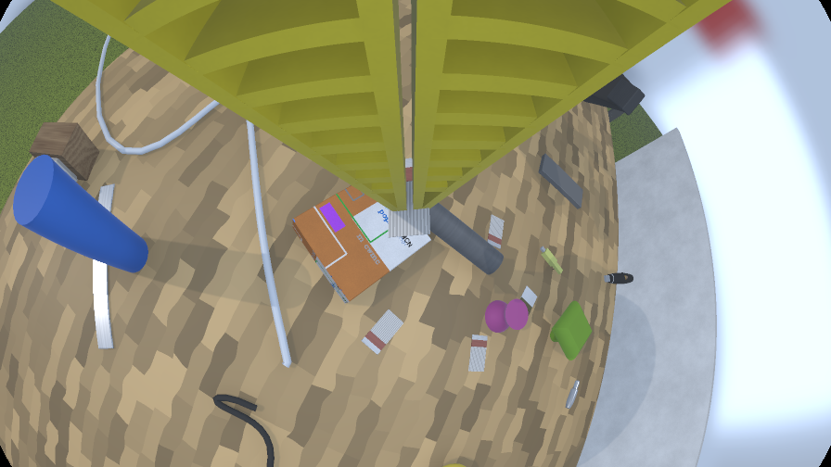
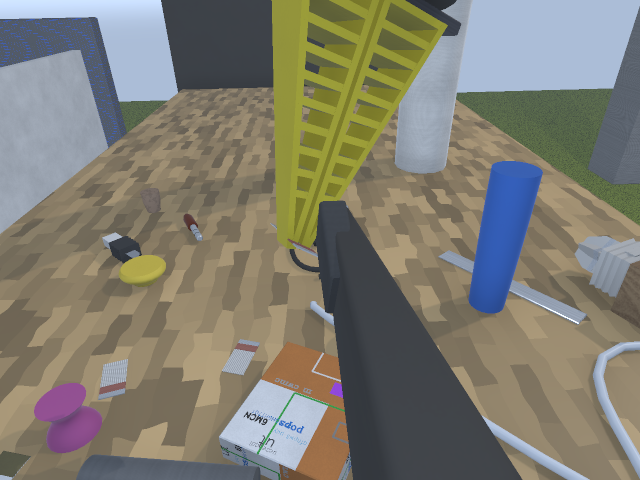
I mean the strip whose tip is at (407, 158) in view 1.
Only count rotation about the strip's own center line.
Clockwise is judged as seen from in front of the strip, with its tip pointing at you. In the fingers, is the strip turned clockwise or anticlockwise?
clockwise

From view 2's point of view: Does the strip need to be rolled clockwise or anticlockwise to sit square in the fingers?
anticlockwise

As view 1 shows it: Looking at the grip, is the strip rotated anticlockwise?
yes
